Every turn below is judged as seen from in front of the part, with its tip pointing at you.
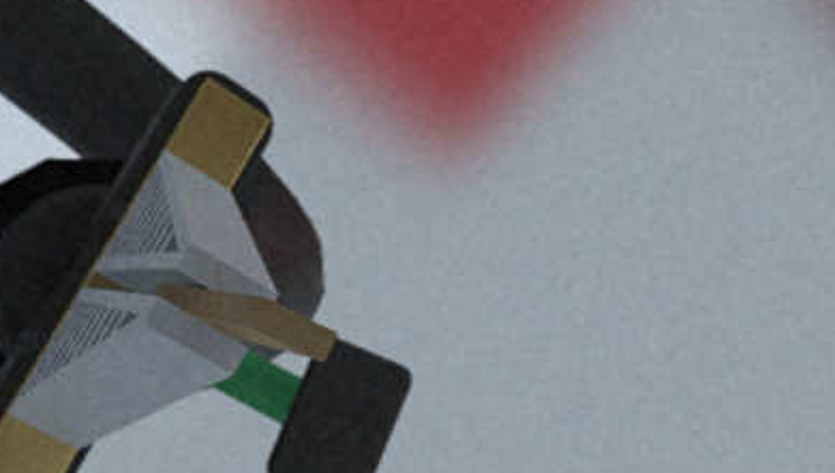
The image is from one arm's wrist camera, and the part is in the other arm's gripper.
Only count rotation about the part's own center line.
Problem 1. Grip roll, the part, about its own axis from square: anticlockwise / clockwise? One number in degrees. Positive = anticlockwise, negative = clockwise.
+5.3
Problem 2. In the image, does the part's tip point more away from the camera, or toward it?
Toward
